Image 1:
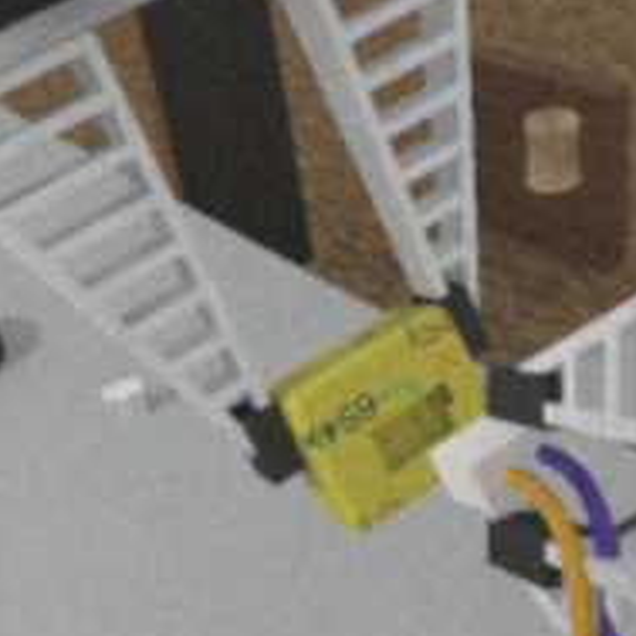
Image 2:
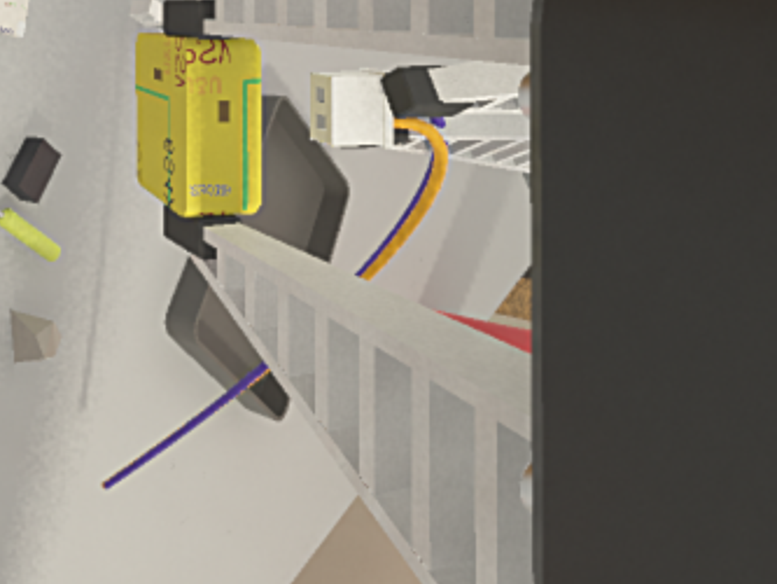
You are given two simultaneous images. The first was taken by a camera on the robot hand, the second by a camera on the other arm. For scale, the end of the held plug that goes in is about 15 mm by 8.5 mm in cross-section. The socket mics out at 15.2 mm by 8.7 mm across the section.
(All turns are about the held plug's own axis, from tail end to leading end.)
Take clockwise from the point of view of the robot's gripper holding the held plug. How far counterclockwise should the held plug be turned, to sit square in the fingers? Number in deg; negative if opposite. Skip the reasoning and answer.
-29

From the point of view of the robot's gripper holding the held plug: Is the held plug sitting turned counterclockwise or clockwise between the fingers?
counterclockwise
